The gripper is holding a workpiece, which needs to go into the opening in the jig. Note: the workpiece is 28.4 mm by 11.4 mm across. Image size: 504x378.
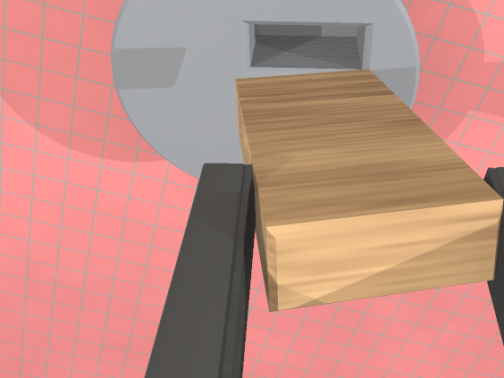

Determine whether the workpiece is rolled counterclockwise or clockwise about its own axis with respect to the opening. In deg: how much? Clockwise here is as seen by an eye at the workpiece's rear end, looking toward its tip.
1° counterclockwise
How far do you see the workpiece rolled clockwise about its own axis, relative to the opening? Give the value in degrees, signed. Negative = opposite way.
-1
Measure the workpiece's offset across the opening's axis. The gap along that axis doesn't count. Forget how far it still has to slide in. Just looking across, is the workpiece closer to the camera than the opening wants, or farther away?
closer
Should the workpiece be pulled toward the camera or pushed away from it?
pushed
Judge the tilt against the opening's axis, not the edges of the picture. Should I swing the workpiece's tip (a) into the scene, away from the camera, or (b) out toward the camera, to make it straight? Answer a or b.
b
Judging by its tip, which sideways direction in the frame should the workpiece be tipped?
Right
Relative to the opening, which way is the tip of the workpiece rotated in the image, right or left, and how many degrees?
Left, 11 degrees
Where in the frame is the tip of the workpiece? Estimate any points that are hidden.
(303, 97)
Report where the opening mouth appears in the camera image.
(306, 50)
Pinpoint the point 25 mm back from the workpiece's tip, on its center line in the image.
(331, 150)
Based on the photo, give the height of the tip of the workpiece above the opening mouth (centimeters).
2.5
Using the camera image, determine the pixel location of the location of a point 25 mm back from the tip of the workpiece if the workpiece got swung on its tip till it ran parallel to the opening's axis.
(301, 177)
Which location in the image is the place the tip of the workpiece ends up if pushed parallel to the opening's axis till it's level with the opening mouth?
(304, 45)
